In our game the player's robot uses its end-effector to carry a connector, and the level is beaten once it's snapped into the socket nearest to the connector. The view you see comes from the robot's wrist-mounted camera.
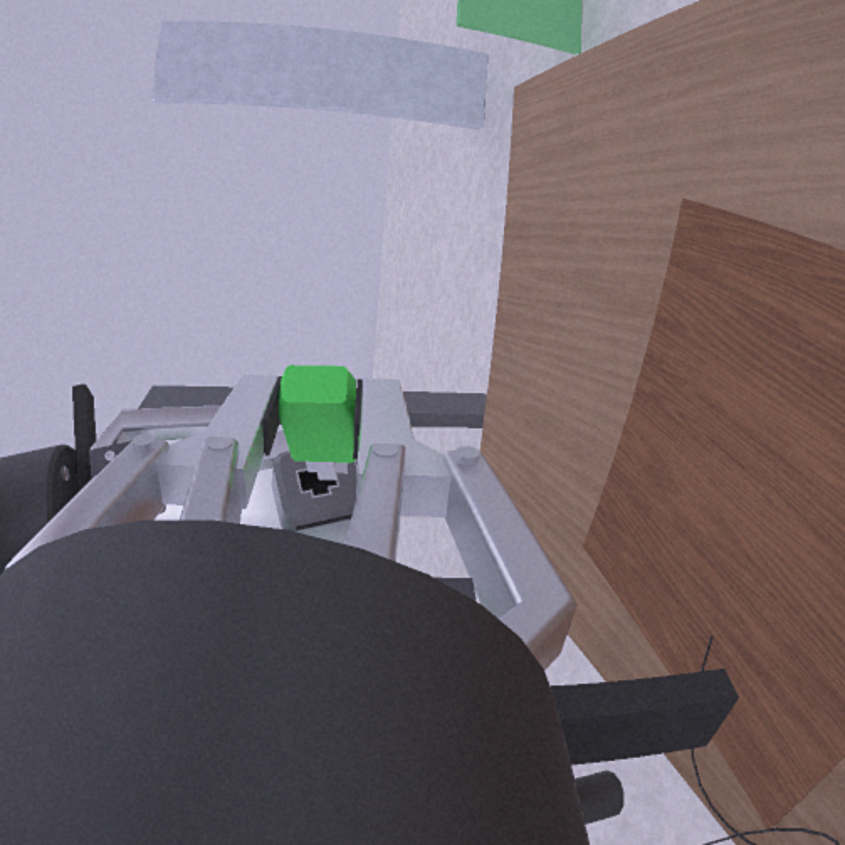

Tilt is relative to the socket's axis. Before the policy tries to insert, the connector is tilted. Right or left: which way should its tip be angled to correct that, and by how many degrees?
Left, 10 degrees

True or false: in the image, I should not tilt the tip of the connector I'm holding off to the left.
False

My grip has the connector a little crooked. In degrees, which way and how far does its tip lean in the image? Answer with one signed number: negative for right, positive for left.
-10°

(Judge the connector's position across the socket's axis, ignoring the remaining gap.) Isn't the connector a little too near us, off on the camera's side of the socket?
Yes

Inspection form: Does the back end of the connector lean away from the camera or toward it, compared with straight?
The back end leans 3° toward the camera.

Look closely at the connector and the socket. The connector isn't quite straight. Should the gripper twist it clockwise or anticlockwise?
anticlockwise

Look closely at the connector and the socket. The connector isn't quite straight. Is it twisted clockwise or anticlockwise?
clockwise

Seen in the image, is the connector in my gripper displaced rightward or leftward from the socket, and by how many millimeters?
Rightward, 1.9 mm

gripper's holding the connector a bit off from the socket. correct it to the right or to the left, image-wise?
to the left
